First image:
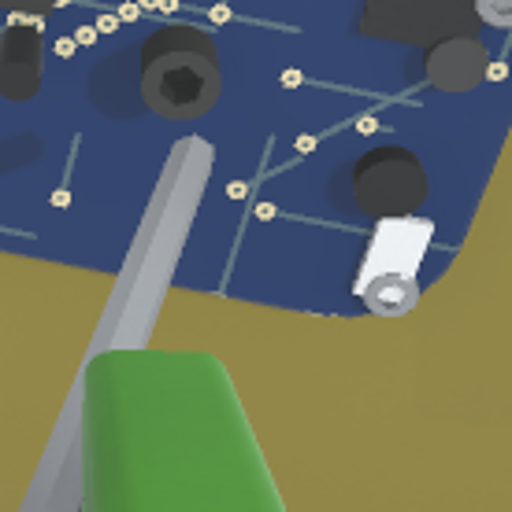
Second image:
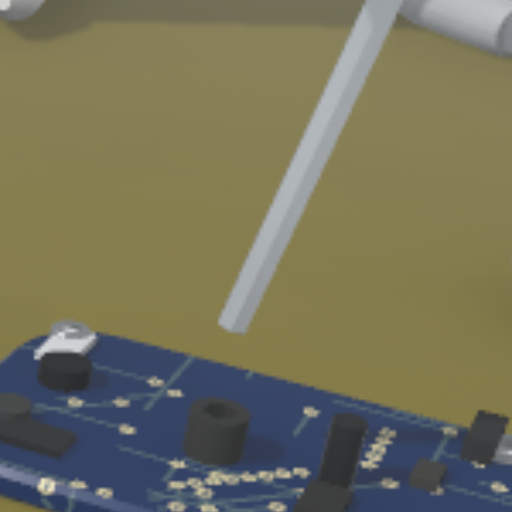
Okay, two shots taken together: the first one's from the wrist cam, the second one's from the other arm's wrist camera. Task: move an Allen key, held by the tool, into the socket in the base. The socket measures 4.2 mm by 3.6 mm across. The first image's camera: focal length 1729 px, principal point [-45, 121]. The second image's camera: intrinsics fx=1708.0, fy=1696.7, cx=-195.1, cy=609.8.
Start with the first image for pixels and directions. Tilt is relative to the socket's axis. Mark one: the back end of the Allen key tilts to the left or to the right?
left

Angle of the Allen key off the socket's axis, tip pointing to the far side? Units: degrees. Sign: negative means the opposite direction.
6

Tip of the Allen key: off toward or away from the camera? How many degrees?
Away, 6°

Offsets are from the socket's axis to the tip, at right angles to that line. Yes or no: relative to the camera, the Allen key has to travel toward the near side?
Yes

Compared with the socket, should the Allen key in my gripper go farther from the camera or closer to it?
It should go closer to the camera.
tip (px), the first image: [193, 153]
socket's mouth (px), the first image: [181, 86]
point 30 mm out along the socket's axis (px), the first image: [196, 273]
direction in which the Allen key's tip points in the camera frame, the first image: [0.29, -0.41, 0.87]
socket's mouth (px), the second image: [220, 411]
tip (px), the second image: [231, 326]
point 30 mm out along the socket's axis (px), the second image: [271, 164]
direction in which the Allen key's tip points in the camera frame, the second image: [-0.23, 0.73, 0.65]
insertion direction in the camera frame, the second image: [-0.05, 0.83, 0.56]
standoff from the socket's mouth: 10 mm
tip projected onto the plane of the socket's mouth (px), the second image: [215, 406]
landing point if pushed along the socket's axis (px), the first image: [188, 95]
